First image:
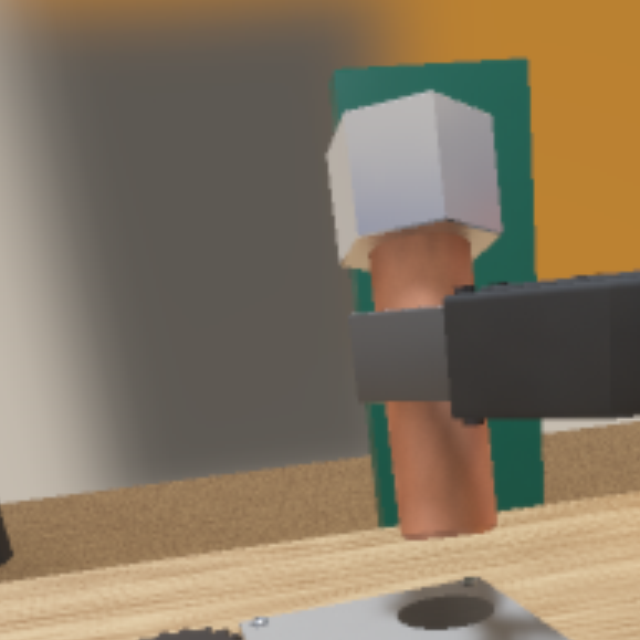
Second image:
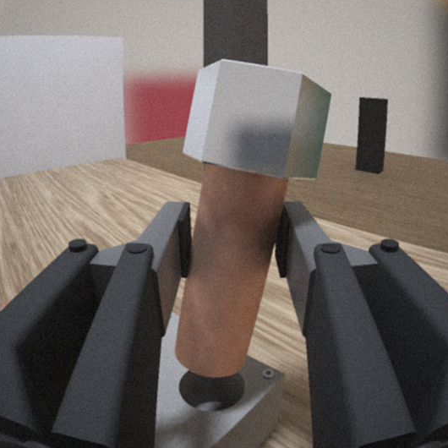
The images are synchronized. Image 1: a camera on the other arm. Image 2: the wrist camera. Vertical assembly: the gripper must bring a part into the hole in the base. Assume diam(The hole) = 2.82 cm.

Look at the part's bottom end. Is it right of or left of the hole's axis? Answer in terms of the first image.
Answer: Right

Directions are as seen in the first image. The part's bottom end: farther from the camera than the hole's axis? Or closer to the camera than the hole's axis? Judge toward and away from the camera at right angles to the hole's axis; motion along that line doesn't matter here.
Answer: Closer

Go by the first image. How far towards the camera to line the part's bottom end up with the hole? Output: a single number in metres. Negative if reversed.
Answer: -0.0019

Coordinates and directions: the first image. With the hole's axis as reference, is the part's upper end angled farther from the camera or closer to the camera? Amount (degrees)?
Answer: Farther, 14°
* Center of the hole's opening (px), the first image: (445, 611)
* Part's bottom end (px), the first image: (449, 536)
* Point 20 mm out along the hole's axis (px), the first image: (439, 544)
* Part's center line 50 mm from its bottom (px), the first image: (429, 346)
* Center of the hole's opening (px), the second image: (211, 385)
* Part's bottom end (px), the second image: (209, 358)
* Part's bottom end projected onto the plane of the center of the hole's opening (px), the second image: (211, 391)
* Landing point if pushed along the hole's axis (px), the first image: (455, 613)

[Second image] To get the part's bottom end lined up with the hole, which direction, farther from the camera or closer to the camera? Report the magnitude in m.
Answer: Farther, 0.0034 m
